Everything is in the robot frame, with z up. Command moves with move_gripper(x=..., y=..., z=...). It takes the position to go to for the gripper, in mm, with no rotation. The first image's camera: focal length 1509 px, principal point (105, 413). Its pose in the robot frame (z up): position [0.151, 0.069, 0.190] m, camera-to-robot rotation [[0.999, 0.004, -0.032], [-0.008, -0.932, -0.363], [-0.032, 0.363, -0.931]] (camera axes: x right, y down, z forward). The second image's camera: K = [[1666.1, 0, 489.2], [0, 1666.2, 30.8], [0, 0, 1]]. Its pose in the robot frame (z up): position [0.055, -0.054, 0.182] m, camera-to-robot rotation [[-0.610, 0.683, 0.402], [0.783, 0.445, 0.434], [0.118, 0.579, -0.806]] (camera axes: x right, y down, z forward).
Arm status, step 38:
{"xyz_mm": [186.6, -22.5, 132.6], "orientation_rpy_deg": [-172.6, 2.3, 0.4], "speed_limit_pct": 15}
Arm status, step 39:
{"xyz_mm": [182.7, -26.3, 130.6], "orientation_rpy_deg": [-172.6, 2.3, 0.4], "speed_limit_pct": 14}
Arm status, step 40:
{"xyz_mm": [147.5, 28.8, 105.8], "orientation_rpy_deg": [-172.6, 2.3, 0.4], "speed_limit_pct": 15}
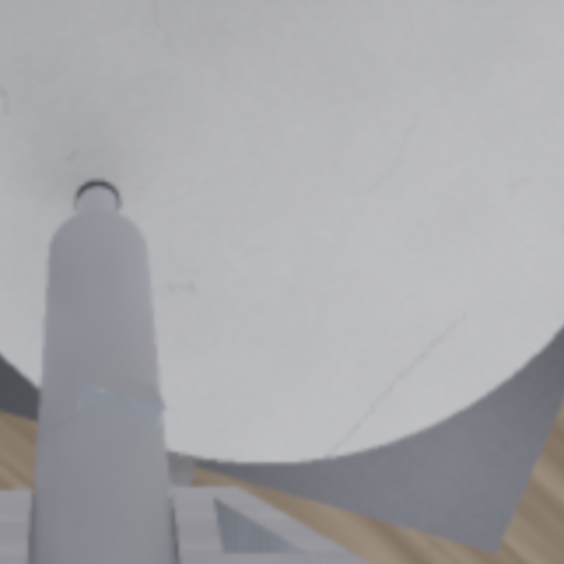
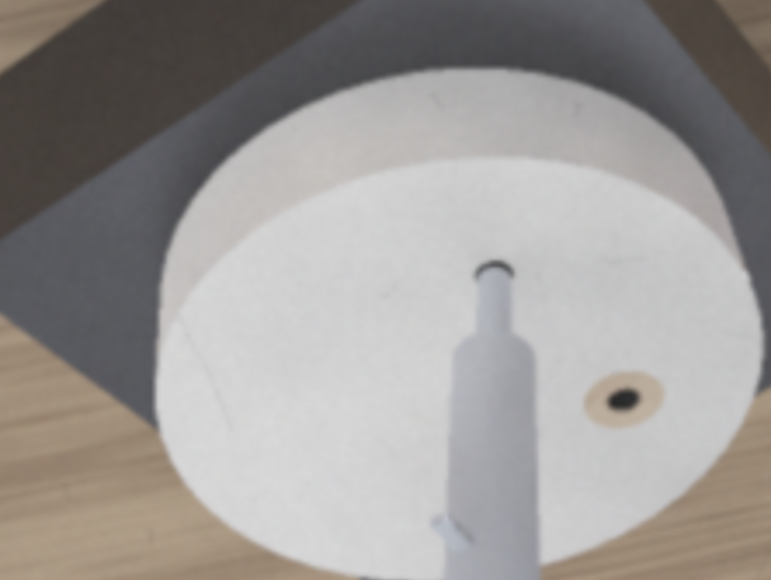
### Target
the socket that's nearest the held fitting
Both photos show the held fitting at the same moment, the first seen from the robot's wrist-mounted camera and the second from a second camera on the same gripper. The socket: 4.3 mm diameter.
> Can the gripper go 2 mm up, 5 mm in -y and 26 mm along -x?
move_gripper(x=121.5, y=23.8, z=107.8)
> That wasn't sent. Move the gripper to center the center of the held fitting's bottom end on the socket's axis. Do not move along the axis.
move_gripper(x=147.5, y=28.8, z=105.8)
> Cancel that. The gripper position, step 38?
[186.6, -22.5, 132.6]
